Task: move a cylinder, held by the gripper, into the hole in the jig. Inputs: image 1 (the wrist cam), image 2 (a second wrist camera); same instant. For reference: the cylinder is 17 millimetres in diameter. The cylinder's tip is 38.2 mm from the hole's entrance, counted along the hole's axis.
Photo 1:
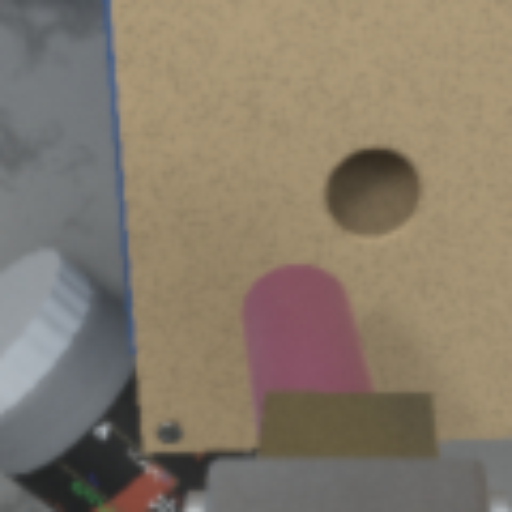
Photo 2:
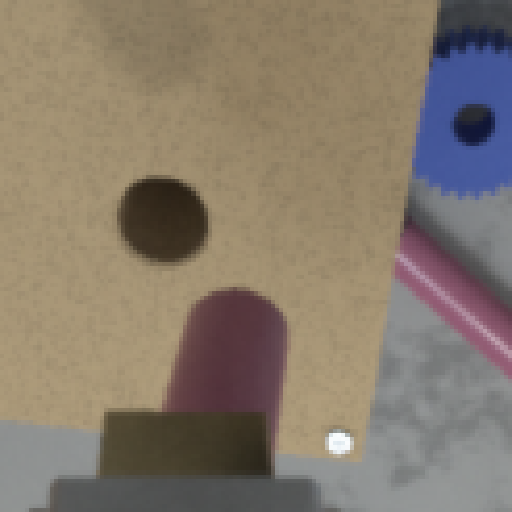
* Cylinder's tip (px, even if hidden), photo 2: (237, 330)
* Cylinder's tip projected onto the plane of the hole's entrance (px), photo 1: (274, 201)
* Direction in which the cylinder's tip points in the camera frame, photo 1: [-0.19, -0.60, 0.78]
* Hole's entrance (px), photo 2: (161, 222)
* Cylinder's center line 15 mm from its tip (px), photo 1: (305, 359)
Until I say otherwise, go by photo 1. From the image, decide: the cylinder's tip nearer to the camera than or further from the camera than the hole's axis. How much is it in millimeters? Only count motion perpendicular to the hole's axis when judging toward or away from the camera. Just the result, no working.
4.1 mm nearer
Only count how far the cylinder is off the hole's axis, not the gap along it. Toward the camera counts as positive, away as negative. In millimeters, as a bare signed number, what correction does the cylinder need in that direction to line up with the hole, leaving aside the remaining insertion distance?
-4.1
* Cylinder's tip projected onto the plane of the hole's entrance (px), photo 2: (258, 228)
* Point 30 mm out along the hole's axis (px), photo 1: (402, 274)
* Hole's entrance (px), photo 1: (374, 195)
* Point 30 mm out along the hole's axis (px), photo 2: (134, 298)
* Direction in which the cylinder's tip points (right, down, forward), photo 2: [0.09, -0.60, 0.79]
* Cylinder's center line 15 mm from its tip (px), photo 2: (227, 380)
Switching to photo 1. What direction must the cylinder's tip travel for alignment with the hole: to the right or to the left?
Right
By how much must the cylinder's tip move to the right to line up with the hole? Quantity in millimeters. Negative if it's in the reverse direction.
17.7
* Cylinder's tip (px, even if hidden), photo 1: (295, 307)
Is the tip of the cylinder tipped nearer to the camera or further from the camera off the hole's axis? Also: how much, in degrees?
0 deg
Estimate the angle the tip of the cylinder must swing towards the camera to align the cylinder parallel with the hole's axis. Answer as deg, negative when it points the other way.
0
